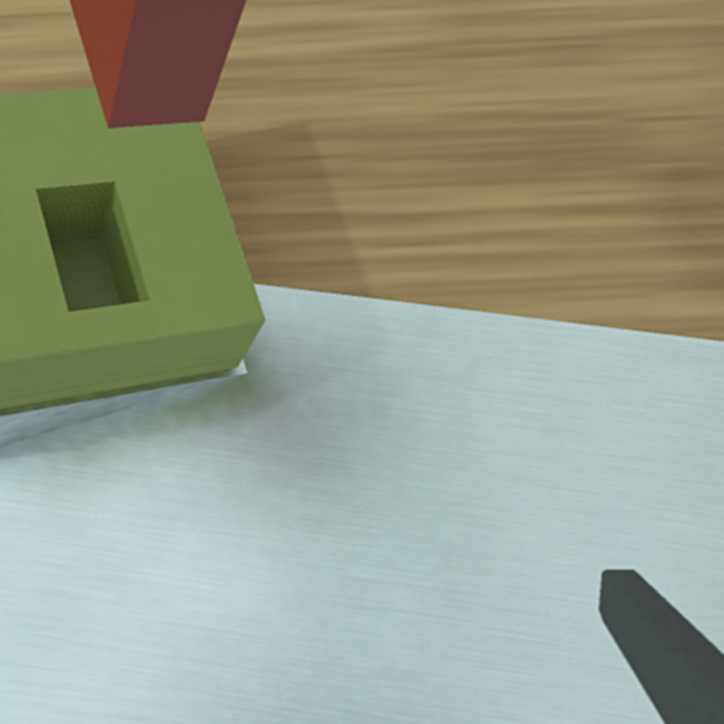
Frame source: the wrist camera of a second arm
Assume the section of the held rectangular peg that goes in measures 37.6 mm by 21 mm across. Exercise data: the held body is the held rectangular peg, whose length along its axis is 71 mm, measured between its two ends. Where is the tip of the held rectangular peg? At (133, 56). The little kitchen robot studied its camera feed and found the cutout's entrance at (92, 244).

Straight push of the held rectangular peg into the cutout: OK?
Yes. It's lined up and straight, so push it straight in.

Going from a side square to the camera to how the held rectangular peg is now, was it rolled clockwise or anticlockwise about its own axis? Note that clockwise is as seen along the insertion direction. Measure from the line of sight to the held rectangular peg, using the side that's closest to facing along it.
Anticlockwise
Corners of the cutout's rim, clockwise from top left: (35, 188), (115, 181), (150, 300), (68, 312)
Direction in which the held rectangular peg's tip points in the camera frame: [-0.30, 0.40, 0.87]
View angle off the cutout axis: 32 deg
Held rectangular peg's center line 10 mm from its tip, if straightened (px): (140, 23)
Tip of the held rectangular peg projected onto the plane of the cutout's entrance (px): (90, 242)
